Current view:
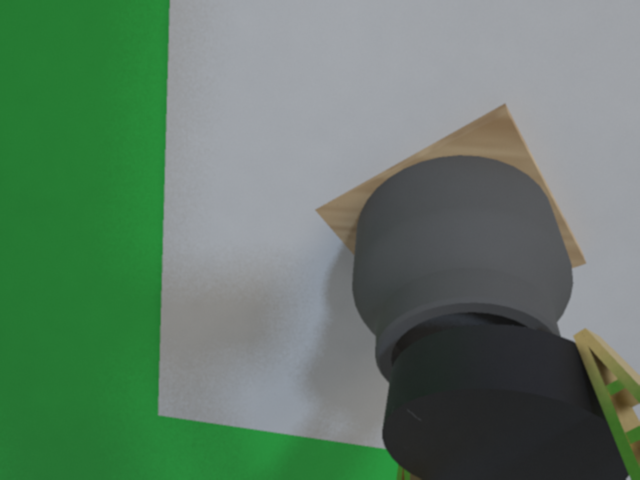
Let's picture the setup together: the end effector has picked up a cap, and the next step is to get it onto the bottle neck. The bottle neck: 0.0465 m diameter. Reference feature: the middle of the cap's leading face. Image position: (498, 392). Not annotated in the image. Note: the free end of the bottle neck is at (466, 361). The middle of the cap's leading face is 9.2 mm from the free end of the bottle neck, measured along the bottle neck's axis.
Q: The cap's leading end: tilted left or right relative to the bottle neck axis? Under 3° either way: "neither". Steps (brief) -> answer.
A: Leading end at (498, 392)
10 mm back along its center line: (498, 430)
If it were straight, that would be at (504, 430)
The difference has a component of 5.7 px left
At about 4.64 px/mm, that's 5.7 / 4.64 = 1.2 mm
Its rear end leans asin(1.2 / 10) = 7° that way, so its leading end points right
Final answer: Right
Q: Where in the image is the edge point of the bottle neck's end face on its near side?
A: (456, 303)
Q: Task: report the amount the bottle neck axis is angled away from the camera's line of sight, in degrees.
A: 54°
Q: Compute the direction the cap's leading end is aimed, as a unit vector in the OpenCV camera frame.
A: [0.22, -0.68, 0.70]
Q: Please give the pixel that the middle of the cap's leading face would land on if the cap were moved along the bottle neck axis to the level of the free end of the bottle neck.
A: (493, 360)
